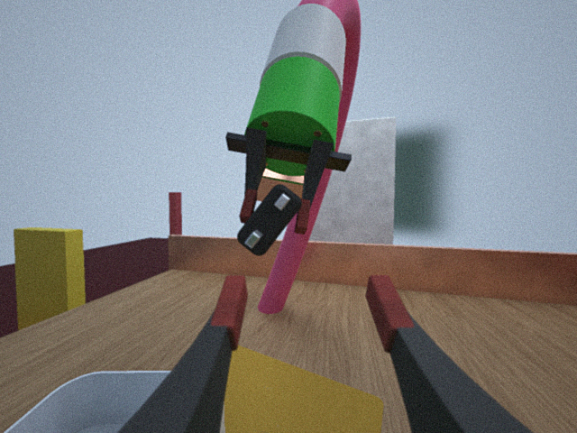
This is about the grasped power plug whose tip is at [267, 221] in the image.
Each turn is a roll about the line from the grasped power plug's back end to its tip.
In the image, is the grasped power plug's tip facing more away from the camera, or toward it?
toward
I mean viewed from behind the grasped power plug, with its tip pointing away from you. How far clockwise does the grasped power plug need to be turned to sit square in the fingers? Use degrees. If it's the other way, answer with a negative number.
+27
